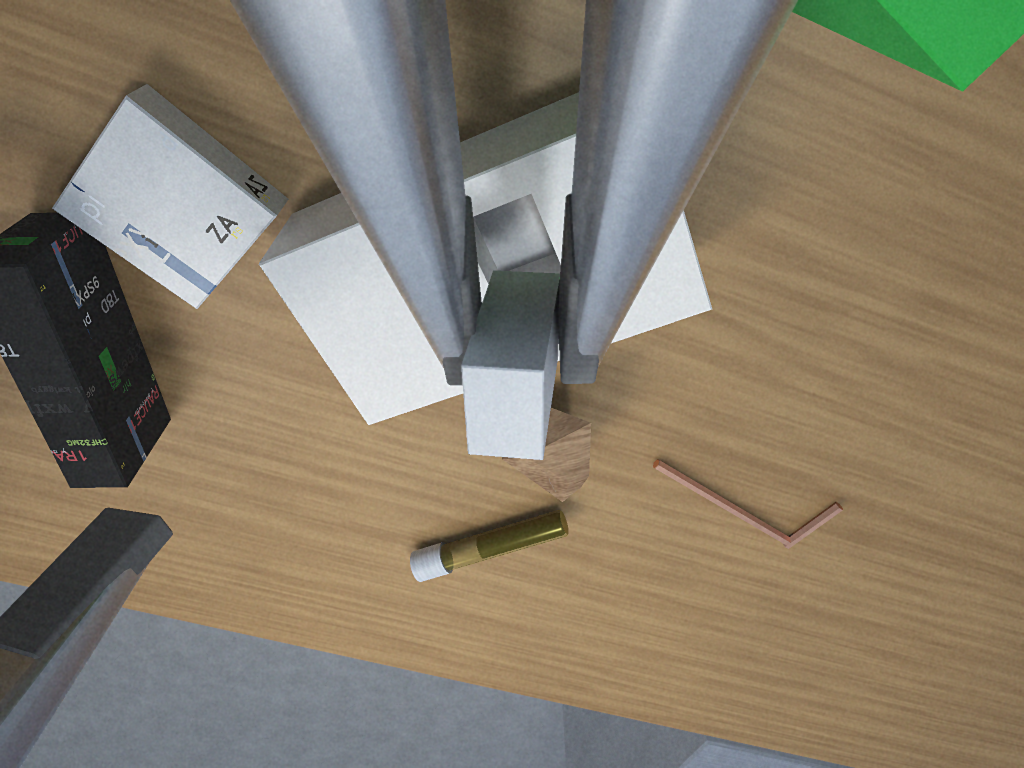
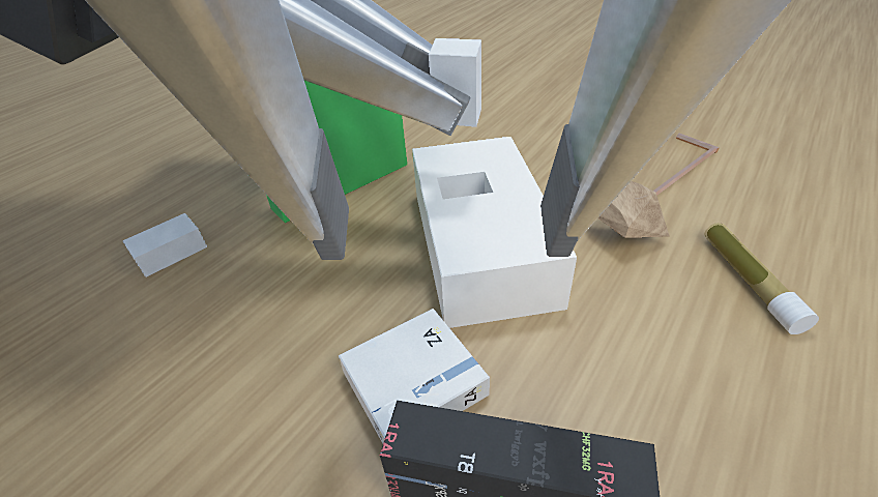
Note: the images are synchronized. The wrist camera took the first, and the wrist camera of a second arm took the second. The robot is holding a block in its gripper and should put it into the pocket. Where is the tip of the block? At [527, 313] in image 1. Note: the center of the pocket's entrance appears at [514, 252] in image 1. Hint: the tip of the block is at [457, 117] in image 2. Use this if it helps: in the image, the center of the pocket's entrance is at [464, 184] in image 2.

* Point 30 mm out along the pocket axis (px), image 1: [514, 312]
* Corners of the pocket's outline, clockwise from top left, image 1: [458, 222], [531, 193], [567, 280], [498, 305]
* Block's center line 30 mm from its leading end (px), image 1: [506, 402]
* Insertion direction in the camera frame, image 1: [0.00, -0.57, 0.82]
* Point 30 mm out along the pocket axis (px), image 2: [463, 131]
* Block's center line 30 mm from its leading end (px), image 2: [455, 55]
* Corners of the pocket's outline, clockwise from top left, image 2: [436, 177], [484, 171], [493, 192], [442, 199]
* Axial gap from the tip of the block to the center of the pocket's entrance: 35.6 mm
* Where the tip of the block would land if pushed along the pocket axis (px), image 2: [459, 181]
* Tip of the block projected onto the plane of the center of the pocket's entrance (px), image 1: [524, 241]

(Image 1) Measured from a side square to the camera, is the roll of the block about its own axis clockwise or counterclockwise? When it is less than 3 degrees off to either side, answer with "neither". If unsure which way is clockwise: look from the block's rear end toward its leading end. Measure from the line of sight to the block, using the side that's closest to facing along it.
Counterclockwise

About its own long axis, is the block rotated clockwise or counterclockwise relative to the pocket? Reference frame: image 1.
Clockwise

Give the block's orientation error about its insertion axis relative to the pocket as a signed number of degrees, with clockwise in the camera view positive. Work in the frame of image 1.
21°

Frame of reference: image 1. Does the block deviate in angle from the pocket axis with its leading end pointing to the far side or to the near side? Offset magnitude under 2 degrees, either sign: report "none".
none

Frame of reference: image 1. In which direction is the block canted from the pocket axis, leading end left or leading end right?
Right

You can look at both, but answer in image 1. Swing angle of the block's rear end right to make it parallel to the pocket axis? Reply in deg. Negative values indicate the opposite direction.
8

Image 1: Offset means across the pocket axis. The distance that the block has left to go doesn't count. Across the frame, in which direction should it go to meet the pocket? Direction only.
left

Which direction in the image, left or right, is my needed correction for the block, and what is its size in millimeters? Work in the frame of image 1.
Left, 2.7 mm

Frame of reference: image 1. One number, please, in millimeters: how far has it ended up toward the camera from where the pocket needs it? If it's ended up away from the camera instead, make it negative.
+2.9 mm

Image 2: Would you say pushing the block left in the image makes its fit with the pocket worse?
Yes
